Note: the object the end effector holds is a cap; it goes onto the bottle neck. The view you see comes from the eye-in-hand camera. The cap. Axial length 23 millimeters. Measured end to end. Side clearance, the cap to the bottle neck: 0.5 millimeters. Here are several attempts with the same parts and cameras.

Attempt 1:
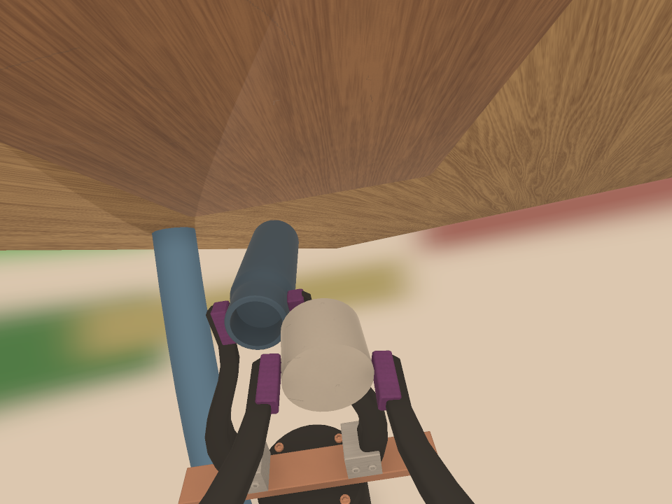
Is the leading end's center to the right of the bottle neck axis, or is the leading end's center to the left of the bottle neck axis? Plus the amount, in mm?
Right, 22.7 mm

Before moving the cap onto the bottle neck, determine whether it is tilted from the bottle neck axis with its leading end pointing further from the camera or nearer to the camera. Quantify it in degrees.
Nearer, 6 degrees

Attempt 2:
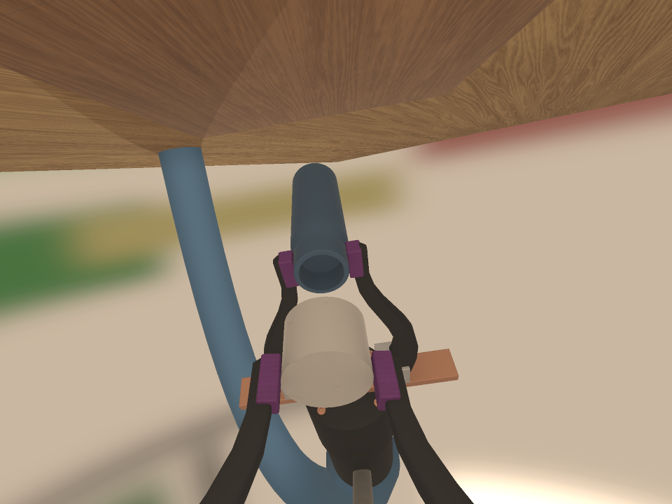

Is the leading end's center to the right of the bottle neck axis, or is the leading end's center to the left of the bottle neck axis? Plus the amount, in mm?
Left, 0.3 mm

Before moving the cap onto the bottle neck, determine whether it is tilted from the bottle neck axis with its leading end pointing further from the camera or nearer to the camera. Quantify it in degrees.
Nearer, 1 degree

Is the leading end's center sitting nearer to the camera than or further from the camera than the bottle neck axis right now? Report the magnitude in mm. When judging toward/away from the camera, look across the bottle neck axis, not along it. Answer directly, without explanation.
Further, 2.5 mm
